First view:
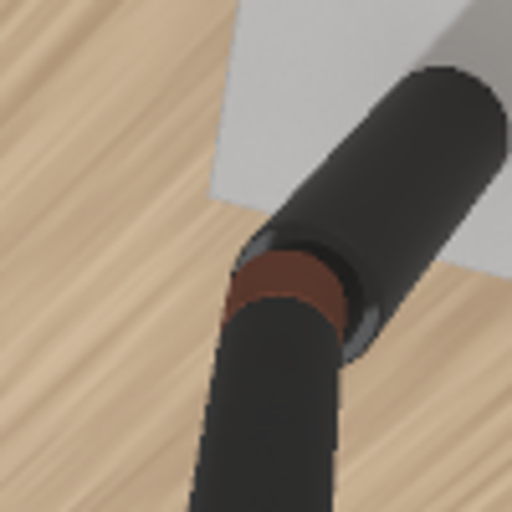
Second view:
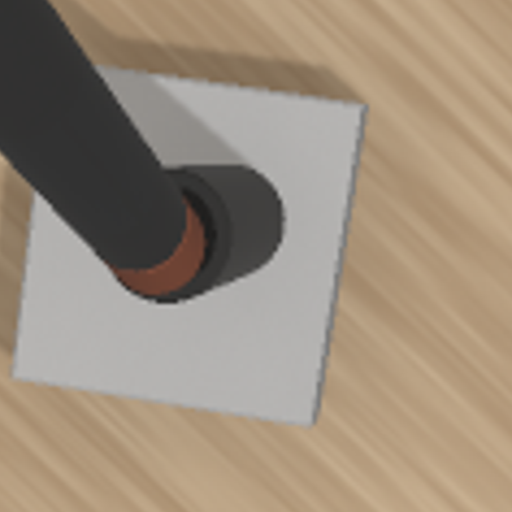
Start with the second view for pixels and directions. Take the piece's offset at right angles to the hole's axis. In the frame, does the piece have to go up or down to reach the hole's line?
It has to go up in the frame.
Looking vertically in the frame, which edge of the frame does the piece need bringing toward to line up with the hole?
The top edge
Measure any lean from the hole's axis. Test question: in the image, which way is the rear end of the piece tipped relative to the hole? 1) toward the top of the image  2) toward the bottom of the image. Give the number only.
1
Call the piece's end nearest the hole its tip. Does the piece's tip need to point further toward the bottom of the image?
No
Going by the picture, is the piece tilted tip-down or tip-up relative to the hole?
tip-down
